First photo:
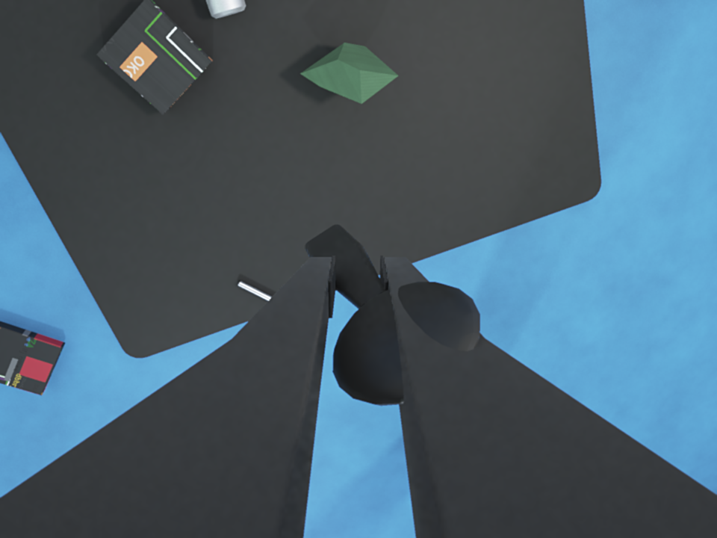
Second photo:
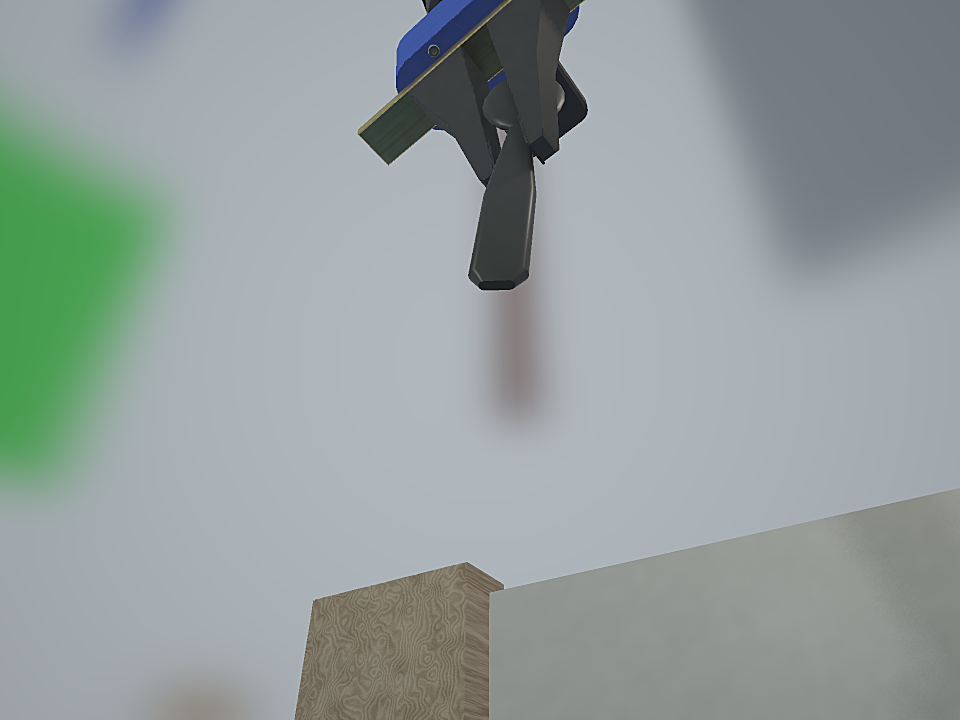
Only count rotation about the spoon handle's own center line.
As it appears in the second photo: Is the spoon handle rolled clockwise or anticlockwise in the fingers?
Clockwise
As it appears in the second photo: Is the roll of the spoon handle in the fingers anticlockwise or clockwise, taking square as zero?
Clockwise
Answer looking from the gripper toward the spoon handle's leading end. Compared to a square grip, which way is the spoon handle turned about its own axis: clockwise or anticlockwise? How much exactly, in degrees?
Anticlockwise, 31°
